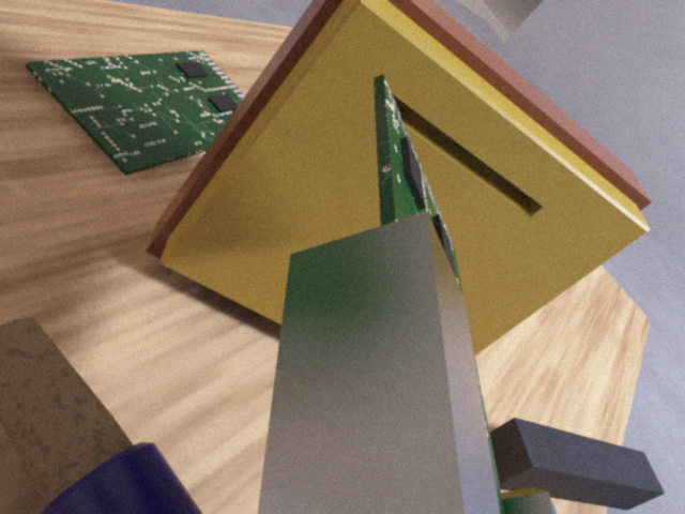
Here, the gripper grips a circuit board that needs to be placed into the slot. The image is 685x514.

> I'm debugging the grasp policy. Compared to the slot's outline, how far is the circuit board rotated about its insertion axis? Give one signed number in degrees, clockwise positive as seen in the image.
30°

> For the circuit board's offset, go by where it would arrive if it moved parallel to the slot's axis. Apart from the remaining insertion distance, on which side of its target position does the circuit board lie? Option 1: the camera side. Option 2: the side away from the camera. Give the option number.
1

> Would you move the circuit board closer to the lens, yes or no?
No

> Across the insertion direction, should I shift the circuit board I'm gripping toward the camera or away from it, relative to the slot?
I should shift it away from the camera.

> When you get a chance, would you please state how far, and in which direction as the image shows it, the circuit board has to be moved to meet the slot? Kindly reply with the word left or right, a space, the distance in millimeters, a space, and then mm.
right 8.0 mm
